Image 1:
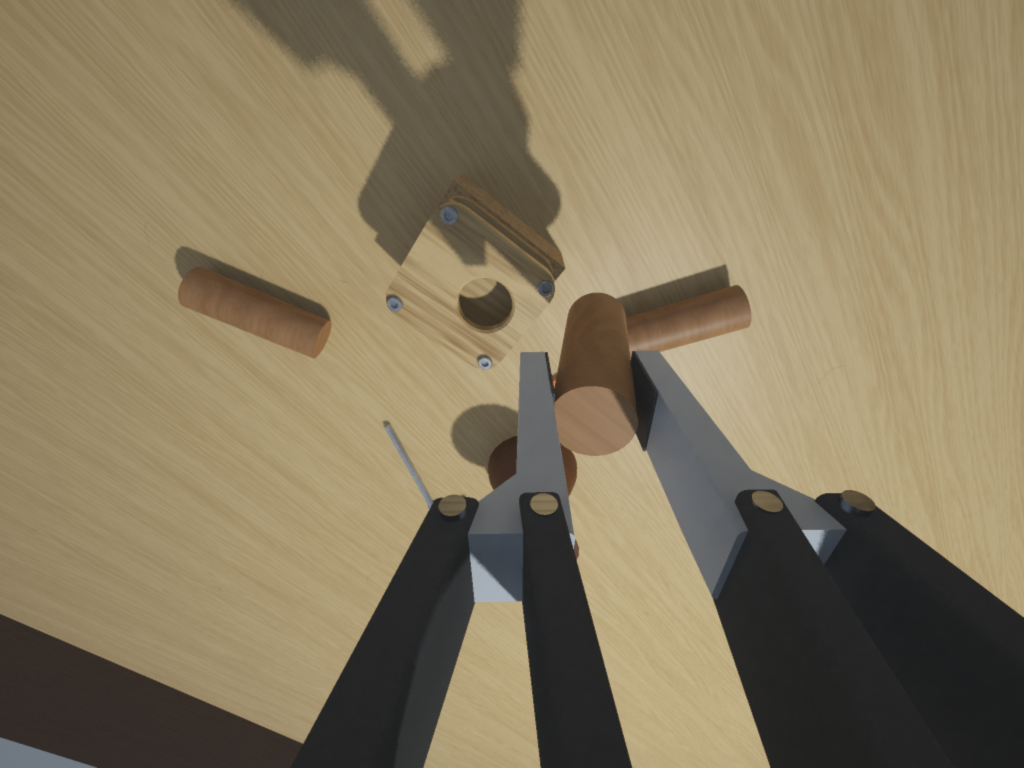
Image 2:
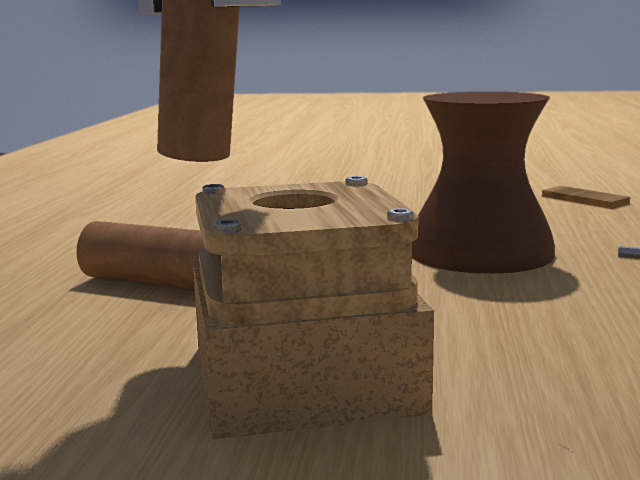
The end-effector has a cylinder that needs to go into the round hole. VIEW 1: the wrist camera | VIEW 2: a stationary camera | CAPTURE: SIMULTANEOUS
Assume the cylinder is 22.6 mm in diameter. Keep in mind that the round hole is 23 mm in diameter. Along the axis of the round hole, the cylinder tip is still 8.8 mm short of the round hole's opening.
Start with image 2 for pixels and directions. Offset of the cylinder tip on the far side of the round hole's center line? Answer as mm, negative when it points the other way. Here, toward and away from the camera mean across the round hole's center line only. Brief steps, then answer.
Image 2: leading end at [193, 151], round hole at [293, 198]
Image 1: leading end at [595, 319], round hole at [484, 305]
Let g be the gap along the axis, d the offset away from image 2's camera, and s the offset to the right in image 2
s ≈ -28.7 mm
In image 2 it looks 15.4 mm out along the axis: 0.98 g + 0.21 d + 0.01 s = 15.4
In image 1 it looks 43.7 mm across the axis (right is positive): 0.89 d - 0.45 s = 43.7
Solving: g = 8.6 mm, d = 34.6 mm
=> 34.6
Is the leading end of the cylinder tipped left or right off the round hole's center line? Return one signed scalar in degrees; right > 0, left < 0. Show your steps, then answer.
Leading end at [193, 151]
30 mm back along its center line: [198, 54]
If it were straight, that would be at [188, 53]
The difference has a component of 11.0 px right
At about 3.35 px/mm, that's 11.0 / 3.35 = 3.3 mm
Its rear end leans asin(3.3 / 30) = 6° that way, so its leading end points left
=> -6
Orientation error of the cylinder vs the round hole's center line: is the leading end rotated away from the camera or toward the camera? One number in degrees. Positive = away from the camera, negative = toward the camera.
6
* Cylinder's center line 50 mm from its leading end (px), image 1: [593, 388]
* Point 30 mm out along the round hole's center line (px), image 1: [477, 337]
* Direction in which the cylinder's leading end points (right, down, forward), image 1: [0.19, -0.53, 0.83]
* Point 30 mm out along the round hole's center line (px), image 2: [290, 89]
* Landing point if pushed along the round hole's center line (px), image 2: [195, 179]
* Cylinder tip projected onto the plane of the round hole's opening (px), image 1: [592, 311]
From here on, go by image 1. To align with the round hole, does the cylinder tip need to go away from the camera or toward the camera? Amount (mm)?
Toward, 5.8 mm
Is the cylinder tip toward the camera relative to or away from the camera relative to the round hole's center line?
Away
